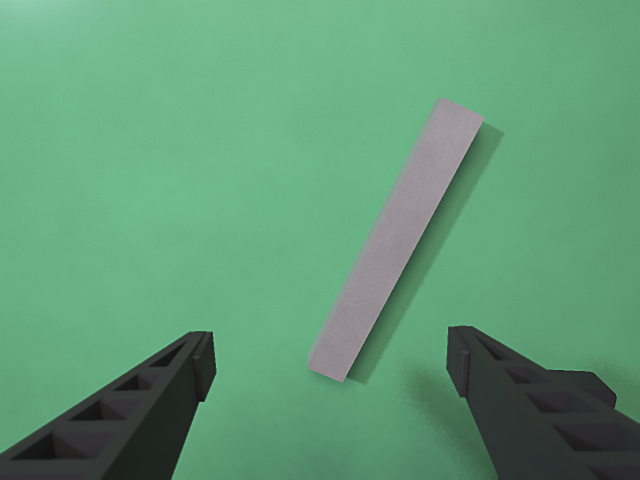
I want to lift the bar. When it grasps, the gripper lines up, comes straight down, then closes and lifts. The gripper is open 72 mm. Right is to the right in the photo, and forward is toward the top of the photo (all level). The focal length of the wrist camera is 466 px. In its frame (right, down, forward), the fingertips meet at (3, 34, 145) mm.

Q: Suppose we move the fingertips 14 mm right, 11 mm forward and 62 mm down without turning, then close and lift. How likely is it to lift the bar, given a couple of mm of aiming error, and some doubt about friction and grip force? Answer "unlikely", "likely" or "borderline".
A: unlikely

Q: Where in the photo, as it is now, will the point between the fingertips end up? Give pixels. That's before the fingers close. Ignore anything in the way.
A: (361, 255)

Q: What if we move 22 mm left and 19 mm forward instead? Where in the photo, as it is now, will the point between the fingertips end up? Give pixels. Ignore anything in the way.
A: (259, 291)

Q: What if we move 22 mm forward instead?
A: (330, 283)

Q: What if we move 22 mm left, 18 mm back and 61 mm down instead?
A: (279, 319)

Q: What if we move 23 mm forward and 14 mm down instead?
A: (330, 264)

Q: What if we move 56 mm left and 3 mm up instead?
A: (146, 353)

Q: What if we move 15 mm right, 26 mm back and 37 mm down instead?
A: (366, 362)

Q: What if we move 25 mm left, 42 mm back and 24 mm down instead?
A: (263, 418)

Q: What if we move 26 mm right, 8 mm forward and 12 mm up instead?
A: (422, 344)
